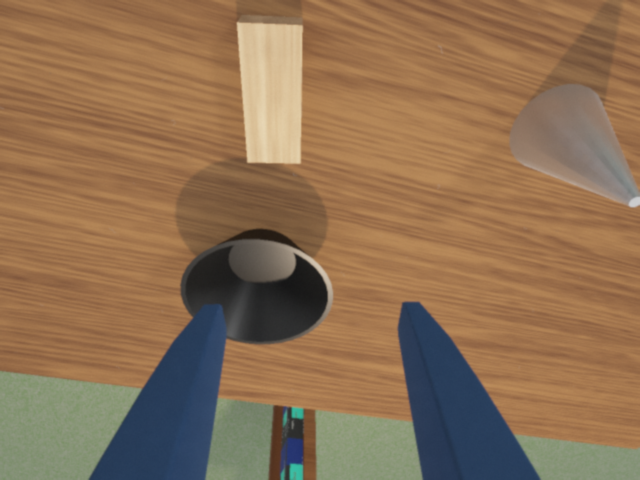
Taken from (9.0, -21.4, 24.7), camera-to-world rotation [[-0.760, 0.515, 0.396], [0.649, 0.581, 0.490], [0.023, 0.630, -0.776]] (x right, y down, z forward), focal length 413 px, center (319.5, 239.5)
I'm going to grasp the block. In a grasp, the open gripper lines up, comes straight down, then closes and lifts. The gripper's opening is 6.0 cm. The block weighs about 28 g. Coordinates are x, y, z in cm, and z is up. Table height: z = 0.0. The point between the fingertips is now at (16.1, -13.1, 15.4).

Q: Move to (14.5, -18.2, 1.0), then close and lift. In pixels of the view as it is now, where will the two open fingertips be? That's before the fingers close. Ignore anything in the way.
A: (215, 49) and (326, 49)

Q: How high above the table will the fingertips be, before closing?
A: 1.0 cm

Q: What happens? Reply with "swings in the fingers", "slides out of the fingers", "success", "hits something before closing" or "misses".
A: success

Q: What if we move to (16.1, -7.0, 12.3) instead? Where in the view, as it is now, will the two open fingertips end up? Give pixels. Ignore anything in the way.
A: (333, 329) and (460, 327)

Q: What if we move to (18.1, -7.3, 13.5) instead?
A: (297, 365) and (426, 363)

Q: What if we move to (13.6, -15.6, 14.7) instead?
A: (220, 223) and (419, 221)

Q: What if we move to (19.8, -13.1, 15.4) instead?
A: (157, 361) and (317, 358)
